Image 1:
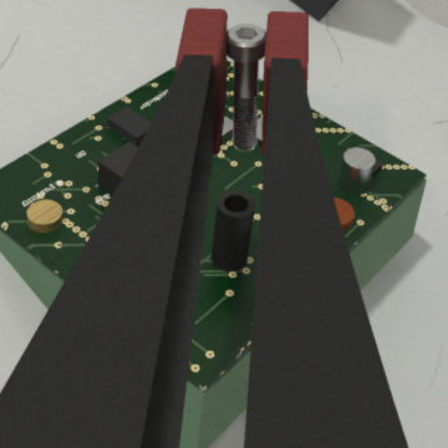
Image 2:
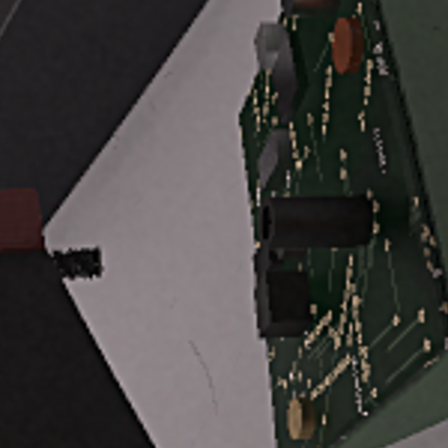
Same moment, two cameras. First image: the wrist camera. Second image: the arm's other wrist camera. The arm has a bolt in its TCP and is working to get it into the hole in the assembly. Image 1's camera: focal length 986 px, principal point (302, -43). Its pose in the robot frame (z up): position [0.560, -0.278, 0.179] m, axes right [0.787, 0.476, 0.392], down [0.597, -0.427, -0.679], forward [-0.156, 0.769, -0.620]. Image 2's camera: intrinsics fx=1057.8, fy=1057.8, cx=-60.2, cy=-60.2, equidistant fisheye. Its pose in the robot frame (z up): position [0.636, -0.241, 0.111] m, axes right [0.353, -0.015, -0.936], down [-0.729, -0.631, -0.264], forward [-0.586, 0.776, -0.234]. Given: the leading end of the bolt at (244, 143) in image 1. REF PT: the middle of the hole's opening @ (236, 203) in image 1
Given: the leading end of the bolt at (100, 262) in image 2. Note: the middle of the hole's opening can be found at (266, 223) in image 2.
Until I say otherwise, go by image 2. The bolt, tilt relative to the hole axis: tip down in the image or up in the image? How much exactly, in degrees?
Up, 5 deg
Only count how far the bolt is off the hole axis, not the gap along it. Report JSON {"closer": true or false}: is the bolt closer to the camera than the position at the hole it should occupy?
{"closer": true}
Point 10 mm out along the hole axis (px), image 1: (241, 161)
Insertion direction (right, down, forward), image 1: [-0.13, 0.86, 0.49]
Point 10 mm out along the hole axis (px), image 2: (191, 223)
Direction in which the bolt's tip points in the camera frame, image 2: [1.00, -0.05, -0.04]
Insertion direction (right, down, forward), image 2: [1.00, 0.04, -0.02]
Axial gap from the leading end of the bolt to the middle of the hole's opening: 23 mm
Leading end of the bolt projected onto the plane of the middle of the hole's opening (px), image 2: (287, 261)
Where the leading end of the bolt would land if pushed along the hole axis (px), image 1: (231, 246)
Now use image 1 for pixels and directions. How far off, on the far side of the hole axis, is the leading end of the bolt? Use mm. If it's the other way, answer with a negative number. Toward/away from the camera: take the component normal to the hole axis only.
-10
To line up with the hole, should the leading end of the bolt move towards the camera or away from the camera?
Away
